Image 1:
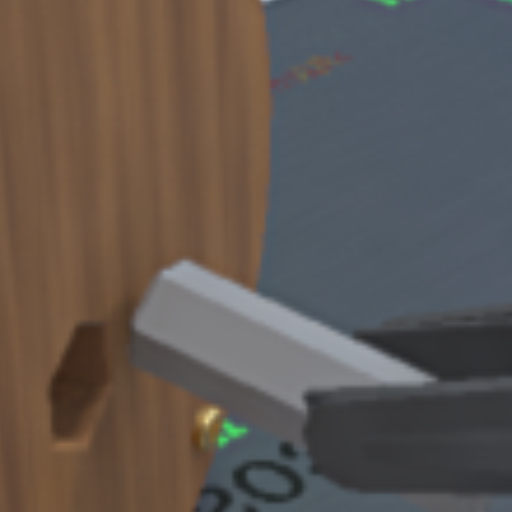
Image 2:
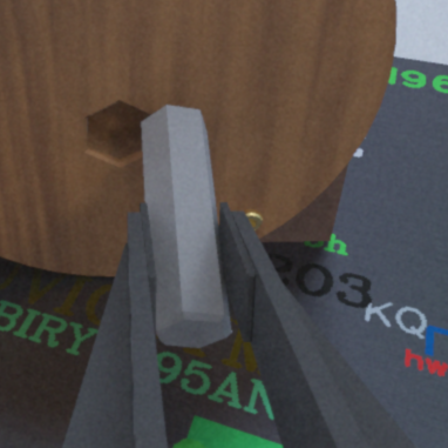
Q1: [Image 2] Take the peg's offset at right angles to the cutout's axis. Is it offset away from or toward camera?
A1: Toward

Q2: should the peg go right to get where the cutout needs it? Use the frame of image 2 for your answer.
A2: no

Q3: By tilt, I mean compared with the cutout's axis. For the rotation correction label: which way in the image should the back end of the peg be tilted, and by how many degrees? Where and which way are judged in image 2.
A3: Right, 2.0°

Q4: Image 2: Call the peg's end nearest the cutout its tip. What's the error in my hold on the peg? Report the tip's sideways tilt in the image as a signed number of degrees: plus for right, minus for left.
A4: 2.0°

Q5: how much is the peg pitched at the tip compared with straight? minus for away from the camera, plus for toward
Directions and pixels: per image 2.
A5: +15.1°

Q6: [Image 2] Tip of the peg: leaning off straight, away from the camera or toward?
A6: Toward

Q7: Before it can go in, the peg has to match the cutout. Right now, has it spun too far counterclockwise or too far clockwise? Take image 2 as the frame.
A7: counterclockwise
